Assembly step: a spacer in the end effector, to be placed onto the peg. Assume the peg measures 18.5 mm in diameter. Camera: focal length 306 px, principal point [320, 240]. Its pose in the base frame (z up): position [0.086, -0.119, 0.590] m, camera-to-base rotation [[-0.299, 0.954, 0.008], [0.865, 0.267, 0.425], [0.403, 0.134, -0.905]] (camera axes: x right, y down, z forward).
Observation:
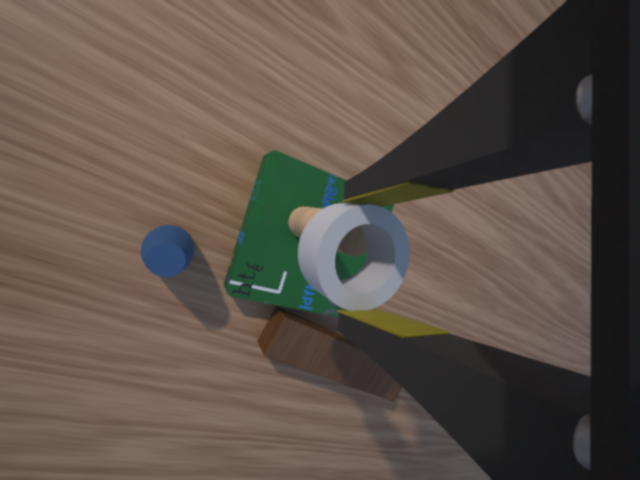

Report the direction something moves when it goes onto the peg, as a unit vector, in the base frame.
[0.00, 0.00, -1.00]

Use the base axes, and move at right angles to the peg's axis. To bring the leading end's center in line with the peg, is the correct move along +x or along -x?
-x

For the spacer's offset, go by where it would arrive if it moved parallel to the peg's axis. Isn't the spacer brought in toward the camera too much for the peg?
Yes

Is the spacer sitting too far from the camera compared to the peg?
No

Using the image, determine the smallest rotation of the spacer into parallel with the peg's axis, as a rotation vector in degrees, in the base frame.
[0, 0, 0]

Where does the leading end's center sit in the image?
[341, 250]

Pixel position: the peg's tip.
[356, 234]

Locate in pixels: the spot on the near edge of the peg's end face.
[337, 228]

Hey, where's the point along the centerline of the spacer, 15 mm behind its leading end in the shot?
[362, 257]

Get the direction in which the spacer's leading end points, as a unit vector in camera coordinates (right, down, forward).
[-0.40, -0.13, 0.91]

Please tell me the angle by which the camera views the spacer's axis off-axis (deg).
30°

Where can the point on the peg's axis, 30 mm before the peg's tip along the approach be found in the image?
[404, 245]

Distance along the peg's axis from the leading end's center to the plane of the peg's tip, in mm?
4.1 mm

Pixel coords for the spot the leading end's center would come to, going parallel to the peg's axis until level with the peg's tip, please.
[337, 248]

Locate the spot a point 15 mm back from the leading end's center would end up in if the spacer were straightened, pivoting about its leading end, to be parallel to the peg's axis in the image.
[362, 257]
